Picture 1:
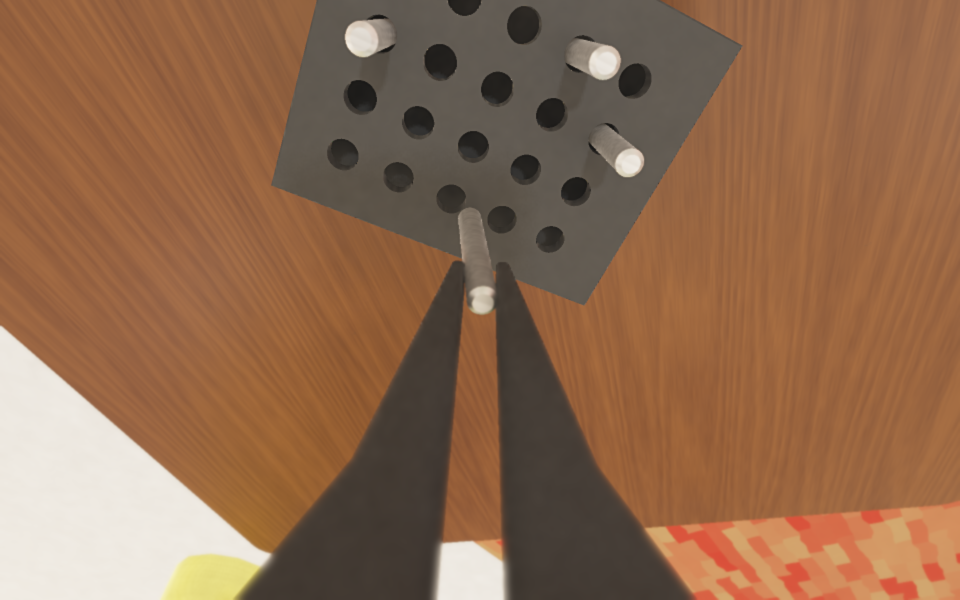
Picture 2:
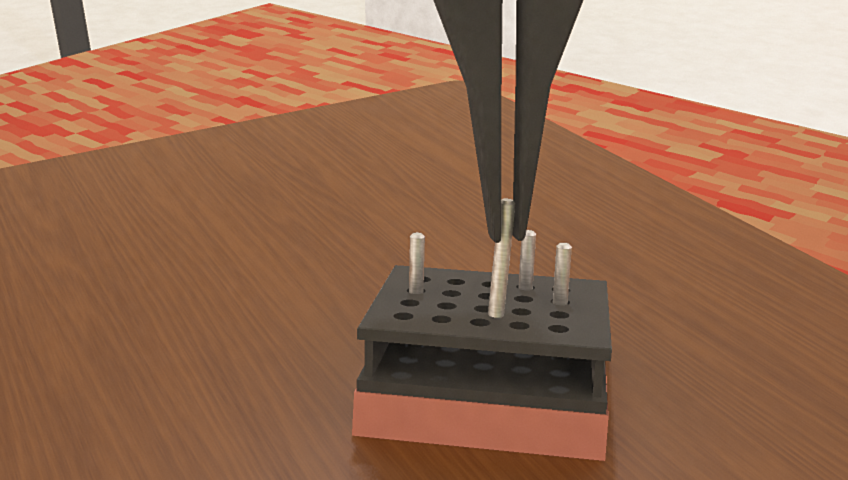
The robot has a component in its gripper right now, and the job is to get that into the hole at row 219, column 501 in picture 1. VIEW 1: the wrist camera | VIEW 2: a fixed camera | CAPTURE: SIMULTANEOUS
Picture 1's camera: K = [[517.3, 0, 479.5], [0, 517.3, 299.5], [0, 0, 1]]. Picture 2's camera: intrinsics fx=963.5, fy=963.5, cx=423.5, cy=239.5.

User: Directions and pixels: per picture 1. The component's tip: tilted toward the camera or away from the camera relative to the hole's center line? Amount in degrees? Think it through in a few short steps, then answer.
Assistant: Tip at x=469, y=217
30 mm back along its center line: x=478, y=271
If it were straight, that would be at x=470, y=270
The difference has a component of 1.6 px away from the camera
At about 4.58 px/mm, that's 1.6 / 4.58 = 0.3 mm
Its tail end leans asin(0.3 / 30) = 1° that way, so its tip points toward the camera
Answer: toward, 1 degree
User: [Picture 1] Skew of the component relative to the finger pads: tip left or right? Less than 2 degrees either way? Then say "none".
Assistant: left
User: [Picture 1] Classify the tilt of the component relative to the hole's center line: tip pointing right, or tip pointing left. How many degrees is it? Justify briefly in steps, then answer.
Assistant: Tip at x=469, y=217
30 mm back along its center line: x=478, y=271
If it were straight, that would be at x=470, y=270
The difference has a component of 7.1 px right
At about 5.07 px/mm, that's 7.1 / 5.07 = 1.4 mm
Its tail end leans asin(1.4 / 30) = 3° that way, so its tip points left
Answer: left, 3 degrees
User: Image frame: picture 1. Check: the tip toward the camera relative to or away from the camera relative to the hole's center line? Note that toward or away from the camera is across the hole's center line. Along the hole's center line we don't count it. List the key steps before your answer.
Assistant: Picture 1: tip at x=469, y=217, hole at x=501, y=219
Picture 2: tip at x=495, y=317, hole at x=519, y=325
Let g be the gap along the axis, d the offset away from picture 1's camera, and s the offset to the right in picture 1
s ≈ -8.0 mm
In picture 1 it looks -2.1 mm out along the axis: 0.35 g + 0.93 d + 0.08 s = -2.1
In picture 2 it looks 2.4 mm out along the axis: 0.93 g - 0.33 d + 0.17 s = 2.4
Solving: g = 3.1 mm, d = -2.7 mm
Answer: toward
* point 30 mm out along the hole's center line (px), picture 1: x=511, y=271
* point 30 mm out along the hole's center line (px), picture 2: x=523, y=244
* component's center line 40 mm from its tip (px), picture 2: x=506, y=207
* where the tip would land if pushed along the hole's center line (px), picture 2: x=495, y=325
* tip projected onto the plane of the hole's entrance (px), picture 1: x=469, y=213
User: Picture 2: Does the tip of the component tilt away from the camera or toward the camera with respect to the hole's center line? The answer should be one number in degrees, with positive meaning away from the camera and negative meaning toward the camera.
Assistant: -1
